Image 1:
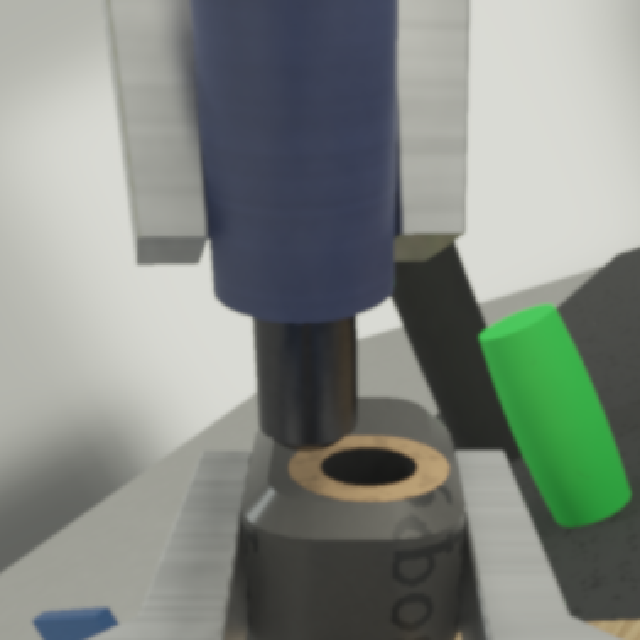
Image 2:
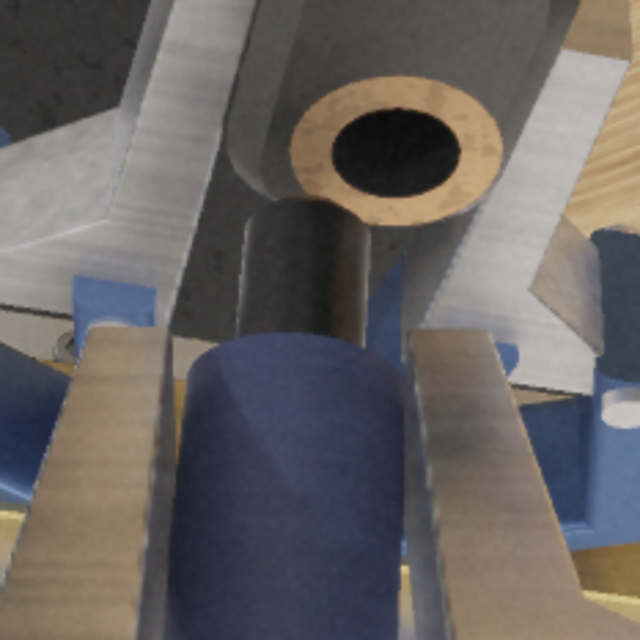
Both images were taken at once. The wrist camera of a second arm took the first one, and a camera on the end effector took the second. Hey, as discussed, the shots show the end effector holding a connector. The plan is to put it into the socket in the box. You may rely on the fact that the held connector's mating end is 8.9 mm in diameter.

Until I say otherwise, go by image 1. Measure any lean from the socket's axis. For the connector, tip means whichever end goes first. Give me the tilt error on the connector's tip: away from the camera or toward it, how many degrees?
Away from the camera, 7°
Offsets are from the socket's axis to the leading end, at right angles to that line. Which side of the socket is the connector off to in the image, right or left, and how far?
Left, 5.6 mm
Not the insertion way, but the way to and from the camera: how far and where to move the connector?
3.2 mm farther from the camera
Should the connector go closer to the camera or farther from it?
Farther
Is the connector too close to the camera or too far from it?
Too close
